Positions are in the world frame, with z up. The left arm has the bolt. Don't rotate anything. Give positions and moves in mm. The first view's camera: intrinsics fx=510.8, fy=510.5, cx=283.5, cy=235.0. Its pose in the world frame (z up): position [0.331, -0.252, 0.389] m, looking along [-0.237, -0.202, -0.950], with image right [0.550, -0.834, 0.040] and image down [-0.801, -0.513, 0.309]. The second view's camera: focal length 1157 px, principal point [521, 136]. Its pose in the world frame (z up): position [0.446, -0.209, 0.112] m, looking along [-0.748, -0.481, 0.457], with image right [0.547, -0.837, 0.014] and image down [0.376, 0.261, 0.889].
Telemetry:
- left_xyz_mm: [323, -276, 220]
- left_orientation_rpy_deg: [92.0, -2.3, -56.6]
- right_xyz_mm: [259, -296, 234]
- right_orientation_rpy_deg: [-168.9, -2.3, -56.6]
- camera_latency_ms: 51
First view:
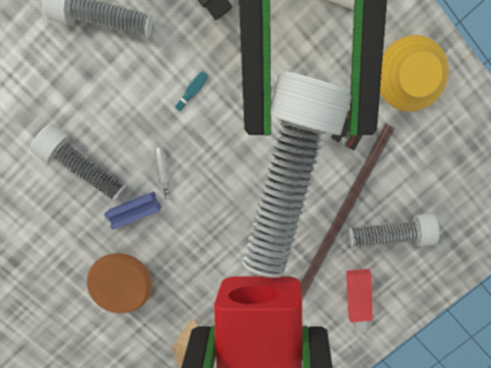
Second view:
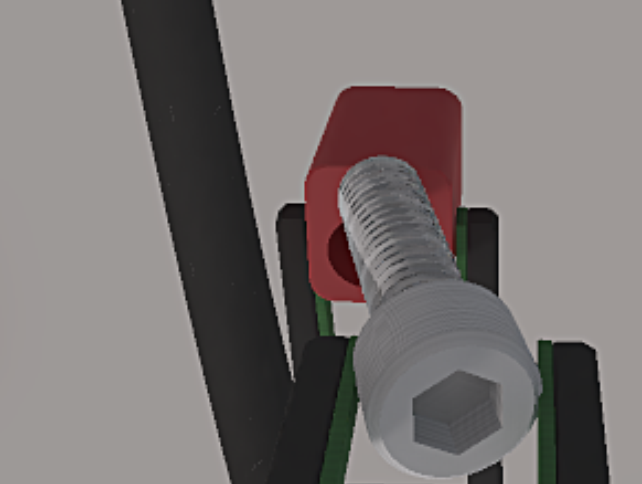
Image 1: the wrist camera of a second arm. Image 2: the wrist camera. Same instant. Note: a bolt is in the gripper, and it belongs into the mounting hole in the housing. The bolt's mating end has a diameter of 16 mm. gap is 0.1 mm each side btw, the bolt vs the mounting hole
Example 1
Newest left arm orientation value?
[92.0, -2.3, -56.6]

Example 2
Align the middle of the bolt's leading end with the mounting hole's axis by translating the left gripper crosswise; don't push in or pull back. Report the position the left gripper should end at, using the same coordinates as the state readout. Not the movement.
[322, -273, 235]

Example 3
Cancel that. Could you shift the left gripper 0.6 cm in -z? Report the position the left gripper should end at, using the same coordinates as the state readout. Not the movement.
[323, -276, 214]
